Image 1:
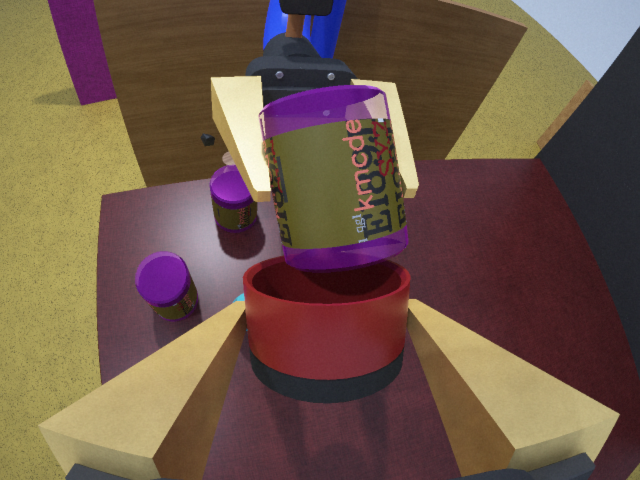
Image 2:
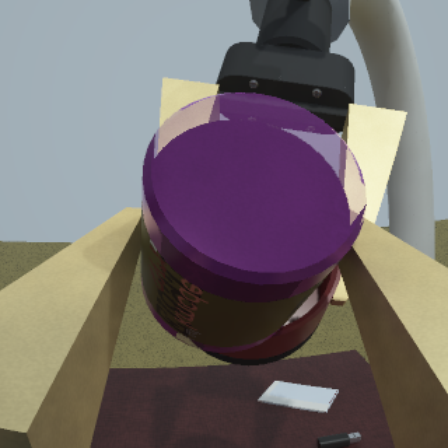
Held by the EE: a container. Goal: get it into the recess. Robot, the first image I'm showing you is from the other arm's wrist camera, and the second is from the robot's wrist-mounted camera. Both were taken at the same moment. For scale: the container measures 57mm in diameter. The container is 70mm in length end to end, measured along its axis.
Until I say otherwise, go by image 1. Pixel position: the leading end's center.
[347, 252]
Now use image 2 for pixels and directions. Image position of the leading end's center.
[219, 278]
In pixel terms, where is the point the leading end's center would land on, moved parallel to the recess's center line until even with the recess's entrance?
[220, 283]
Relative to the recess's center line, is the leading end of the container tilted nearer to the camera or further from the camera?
further
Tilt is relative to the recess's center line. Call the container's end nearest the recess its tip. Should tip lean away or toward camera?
toward
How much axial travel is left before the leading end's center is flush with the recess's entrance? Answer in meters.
0.0045 m
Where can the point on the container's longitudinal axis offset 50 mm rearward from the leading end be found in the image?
[245, 211]
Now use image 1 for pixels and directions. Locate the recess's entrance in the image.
[326, 272]
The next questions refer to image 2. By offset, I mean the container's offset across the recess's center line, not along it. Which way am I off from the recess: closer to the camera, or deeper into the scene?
Closer to the camera.
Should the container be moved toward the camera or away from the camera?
away from the camera
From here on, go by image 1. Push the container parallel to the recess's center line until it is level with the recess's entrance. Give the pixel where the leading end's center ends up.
[347, 262]
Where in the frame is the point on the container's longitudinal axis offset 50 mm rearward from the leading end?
[329, 143]
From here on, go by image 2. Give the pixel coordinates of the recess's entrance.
[253, 252]
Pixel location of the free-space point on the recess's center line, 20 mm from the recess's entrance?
[255, 226]
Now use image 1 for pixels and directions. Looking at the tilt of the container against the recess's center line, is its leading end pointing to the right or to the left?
right
